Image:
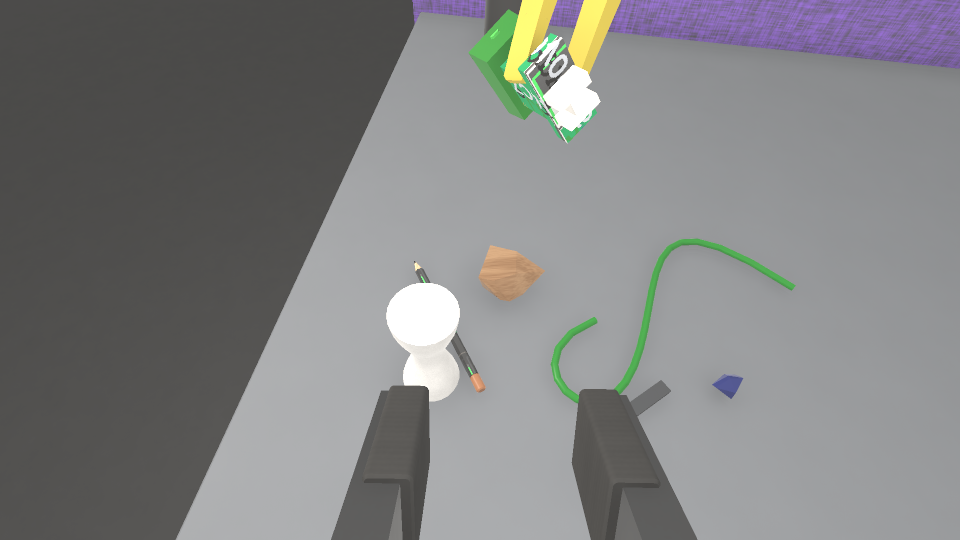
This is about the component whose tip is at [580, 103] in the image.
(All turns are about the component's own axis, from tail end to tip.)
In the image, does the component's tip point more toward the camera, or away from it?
Toward
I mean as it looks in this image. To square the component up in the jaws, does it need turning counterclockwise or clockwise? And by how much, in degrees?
18° counterclockwise
